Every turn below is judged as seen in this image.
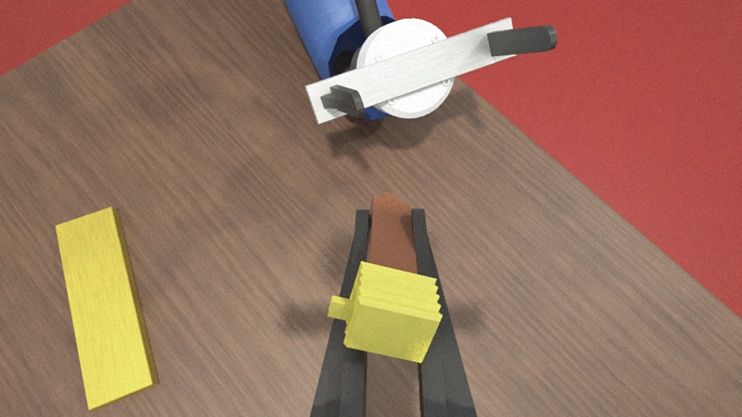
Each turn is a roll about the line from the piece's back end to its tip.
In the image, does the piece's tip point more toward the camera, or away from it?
Away
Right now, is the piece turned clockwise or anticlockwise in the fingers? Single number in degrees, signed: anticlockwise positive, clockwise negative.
-16.5
